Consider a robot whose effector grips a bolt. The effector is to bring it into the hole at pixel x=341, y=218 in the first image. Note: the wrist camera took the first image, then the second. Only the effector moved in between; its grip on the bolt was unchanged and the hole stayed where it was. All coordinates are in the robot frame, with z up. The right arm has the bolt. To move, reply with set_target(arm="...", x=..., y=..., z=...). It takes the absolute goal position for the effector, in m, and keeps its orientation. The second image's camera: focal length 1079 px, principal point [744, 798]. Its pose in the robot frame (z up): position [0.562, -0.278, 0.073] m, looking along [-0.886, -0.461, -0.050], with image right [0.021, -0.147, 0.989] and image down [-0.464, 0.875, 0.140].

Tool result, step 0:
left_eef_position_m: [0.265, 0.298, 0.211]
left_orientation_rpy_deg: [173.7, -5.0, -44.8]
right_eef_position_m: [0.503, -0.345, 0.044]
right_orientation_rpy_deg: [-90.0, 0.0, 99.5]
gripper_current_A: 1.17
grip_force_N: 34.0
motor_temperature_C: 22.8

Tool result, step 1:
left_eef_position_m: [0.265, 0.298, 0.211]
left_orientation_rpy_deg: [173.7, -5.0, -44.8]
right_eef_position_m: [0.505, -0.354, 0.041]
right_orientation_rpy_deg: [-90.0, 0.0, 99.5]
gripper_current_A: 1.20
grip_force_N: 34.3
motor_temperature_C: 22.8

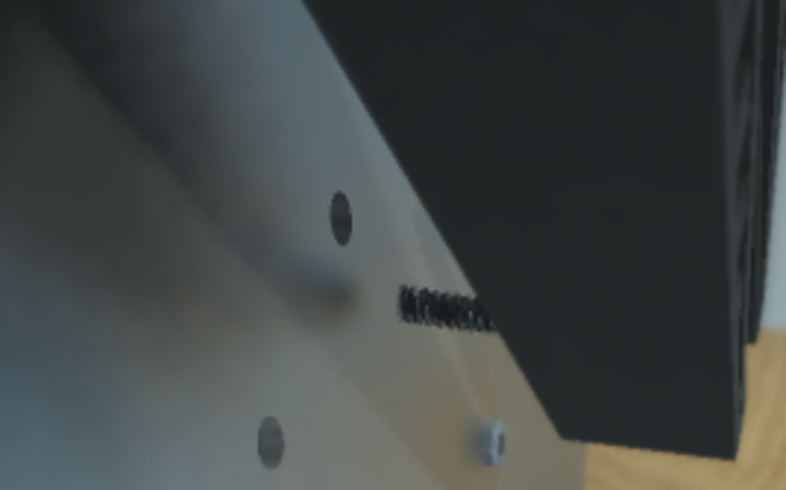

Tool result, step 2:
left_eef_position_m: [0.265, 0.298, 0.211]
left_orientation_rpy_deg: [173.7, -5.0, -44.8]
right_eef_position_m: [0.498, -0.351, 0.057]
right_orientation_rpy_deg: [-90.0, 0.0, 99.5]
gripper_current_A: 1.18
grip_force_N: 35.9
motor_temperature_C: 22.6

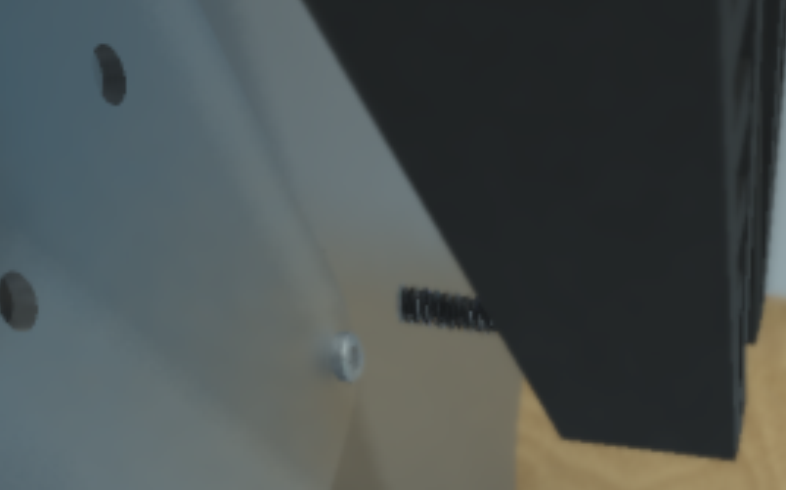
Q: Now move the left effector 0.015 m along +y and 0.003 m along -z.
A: set_target(arm="left", x=0.265, y=0.313, z=0.208)
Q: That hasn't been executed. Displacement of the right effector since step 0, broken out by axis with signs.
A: [-0.005, -0.006, 0.013]
